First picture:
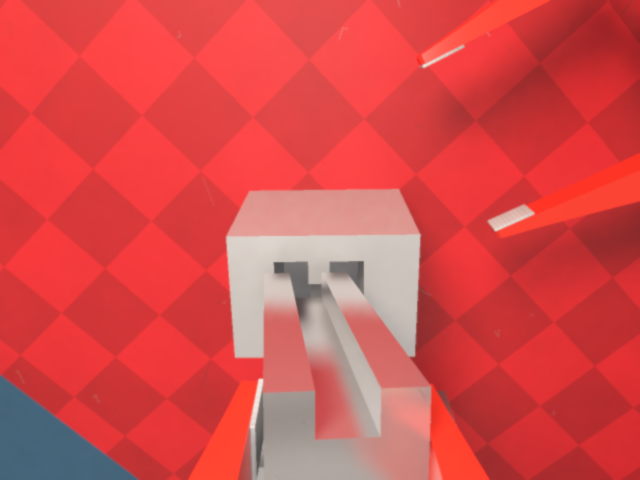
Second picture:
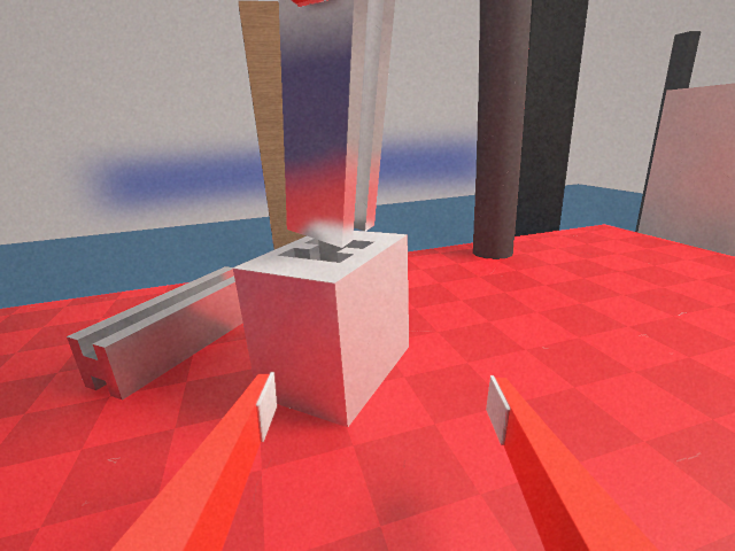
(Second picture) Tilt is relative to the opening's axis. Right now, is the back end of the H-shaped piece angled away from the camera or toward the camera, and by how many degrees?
Toward the camera, 12 degrees
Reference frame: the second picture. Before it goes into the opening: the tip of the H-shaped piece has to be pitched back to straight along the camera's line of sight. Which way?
Toward the lens
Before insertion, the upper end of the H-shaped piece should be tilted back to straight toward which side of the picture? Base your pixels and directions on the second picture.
Left
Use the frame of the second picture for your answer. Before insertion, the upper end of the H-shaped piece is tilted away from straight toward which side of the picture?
Right
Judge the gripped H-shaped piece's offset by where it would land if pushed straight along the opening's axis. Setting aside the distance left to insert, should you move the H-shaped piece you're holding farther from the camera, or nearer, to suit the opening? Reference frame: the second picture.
Nearer
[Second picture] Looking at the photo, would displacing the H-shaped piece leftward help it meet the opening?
Yes
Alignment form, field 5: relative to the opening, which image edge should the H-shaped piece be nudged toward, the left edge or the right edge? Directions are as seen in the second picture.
Left edge
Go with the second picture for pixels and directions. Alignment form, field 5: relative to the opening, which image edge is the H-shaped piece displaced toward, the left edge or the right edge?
Right edge
